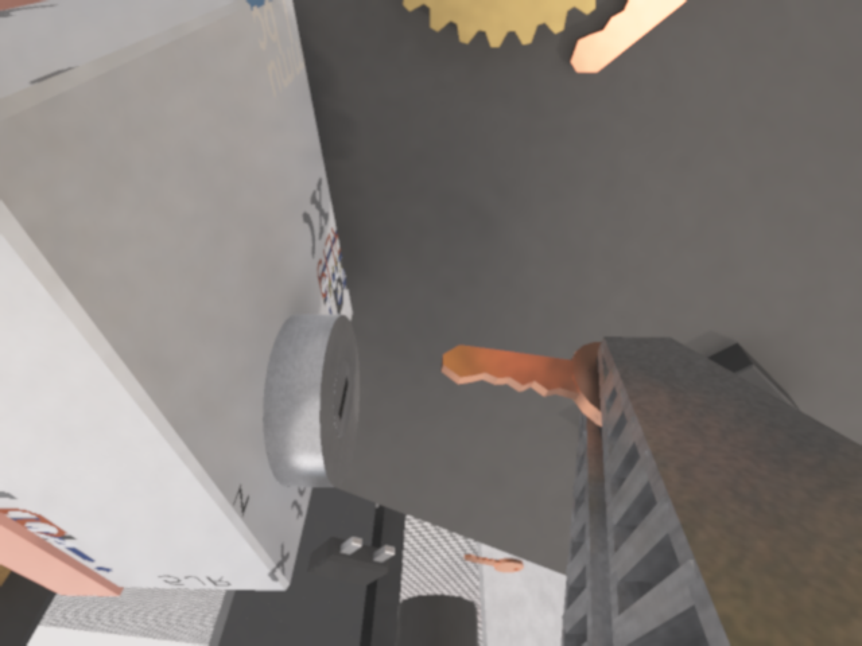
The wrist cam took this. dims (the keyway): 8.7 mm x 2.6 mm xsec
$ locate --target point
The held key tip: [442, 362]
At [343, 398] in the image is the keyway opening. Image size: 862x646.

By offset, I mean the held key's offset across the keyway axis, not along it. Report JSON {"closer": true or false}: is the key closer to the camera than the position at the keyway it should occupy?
{"closer": true}
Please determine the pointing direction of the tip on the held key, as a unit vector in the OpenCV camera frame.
[-0.99, -0.14, -0.10]
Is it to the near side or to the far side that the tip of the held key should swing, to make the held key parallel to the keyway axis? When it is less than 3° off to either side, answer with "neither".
Far side
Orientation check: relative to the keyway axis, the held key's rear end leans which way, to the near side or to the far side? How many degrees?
Far side, 9°
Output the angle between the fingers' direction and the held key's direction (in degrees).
90°
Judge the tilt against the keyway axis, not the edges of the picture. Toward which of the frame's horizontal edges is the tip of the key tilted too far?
Toward the top edge
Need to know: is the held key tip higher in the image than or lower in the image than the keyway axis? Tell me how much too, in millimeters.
Higher, 6 mm
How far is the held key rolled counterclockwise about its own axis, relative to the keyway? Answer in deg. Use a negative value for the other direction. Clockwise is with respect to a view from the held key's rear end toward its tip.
+2
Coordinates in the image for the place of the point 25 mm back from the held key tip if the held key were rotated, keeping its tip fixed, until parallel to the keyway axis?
[585, 363]
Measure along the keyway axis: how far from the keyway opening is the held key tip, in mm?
18 mm
